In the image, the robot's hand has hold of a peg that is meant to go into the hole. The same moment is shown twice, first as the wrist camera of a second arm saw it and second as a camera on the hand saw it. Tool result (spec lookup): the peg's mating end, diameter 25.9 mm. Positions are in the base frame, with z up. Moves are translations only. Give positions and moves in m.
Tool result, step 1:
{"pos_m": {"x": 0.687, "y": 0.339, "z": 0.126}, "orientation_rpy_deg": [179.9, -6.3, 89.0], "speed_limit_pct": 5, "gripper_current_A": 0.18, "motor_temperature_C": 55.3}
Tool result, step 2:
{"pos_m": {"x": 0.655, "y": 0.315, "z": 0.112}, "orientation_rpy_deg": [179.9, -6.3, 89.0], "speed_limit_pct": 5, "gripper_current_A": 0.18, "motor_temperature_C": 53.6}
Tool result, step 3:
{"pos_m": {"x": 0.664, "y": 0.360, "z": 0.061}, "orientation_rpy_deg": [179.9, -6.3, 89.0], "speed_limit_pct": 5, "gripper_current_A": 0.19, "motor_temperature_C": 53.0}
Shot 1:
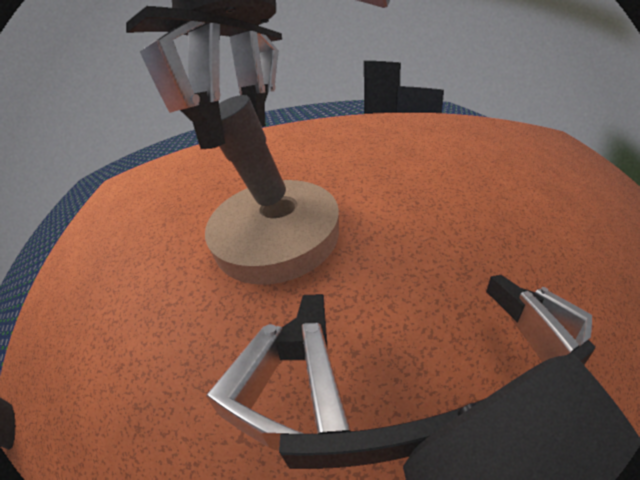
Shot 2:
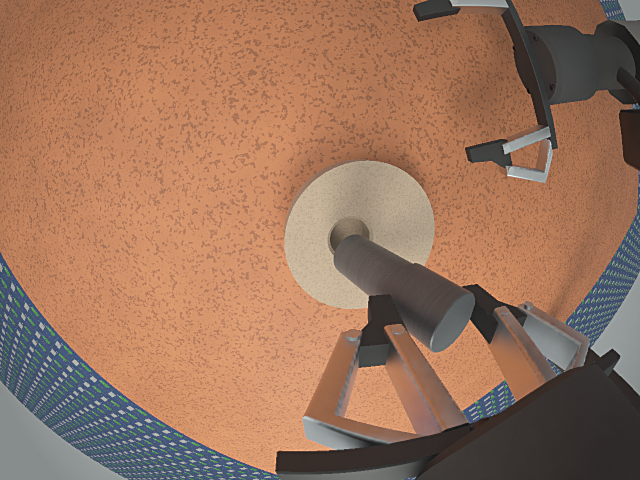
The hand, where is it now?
{"x": 0.664, "y": 0.360, "z": 0.061}
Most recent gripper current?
0.19 A
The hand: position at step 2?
{"x": 0.655, "y": 0.315, "z": 0.112}
